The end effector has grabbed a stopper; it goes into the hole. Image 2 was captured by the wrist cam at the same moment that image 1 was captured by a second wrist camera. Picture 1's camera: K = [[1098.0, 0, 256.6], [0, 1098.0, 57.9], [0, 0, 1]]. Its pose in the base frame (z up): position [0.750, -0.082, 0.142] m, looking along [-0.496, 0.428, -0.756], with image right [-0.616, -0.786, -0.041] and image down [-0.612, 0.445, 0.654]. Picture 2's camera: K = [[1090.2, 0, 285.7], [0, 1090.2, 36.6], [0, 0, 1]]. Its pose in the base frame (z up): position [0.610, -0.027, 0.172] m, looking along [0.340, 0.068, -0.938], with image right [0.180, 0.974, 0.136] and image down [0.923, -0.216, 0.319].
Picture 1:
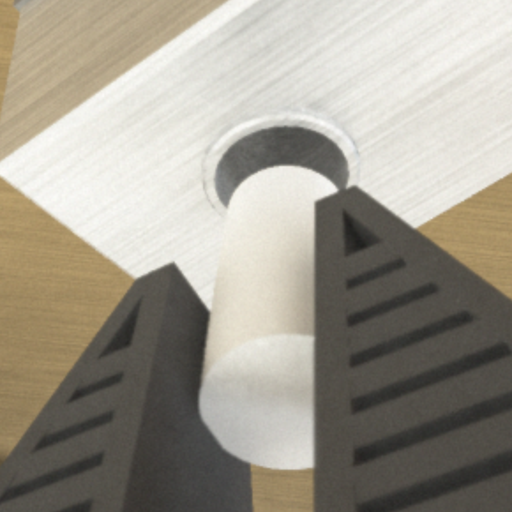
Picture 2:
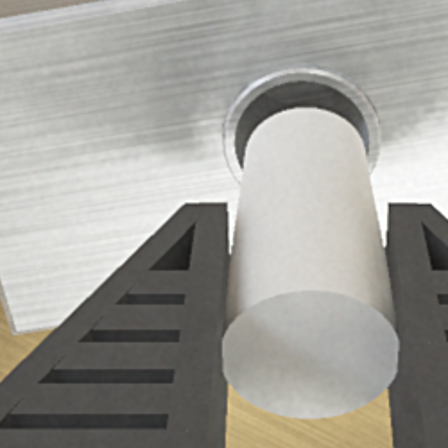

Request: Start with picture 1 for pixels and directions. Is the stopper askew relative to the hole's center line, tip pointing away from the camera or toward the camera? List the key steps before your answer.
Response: If it were straight, the stopper would be seen about 44° from end-on
It's seen about 35° from end-on
Its tail end leans 44 - 35 = 9° toward the camera, so its tip points away from the camera
Final answer: away
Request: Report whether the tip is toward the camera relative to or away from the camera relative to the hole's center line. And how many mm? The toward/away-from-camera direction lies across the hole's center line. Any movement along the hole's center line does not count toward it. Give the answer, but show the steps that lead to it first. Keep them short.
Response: Picture 1: tip at (286, 216), hole at (281, 178)
Picture 2: tip at (305, 157), hole at (301, 143)
Let g be the gap along the axis, d the offset away from picture 1's camera, and s the offset to the right in picture 1
s ≈ 0.0 mm
In picture 1 it looks 4.7 mm out along the axis: 0.68 g + 0.74 d = 4.7
In picture 2 it looks 1.7 mm out along the axis: 0.44 g - 0.83 d - 0.36 s = 1.7
Solving: g = 5.8 mm, d = 1.0 mm
Final answer: away, 1.0 mm
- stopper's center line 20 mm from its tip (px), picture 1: (288, 324)
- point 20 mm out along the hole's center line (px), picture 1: (297, 298)
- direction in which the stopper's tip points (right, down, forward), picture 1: [0.02, -0.45, 0.89]
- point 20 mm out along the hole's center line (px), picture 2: (304, 223)
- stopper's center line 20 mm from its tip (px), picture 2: (308, 272)
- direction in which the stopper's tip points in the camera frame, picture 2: [0.00, -0.51, 0.86]
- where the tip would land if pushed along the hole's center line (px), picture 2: (304, 136)
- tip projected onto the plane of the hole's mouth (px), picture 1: (282, 184)
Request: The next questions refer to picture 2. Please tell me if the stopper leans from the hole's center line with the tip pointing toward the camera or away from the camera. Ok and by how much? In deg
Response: toward, 11 degrees
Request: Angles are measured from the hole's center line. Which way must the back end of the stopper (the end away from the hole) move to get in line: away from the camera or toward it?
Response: Toward it
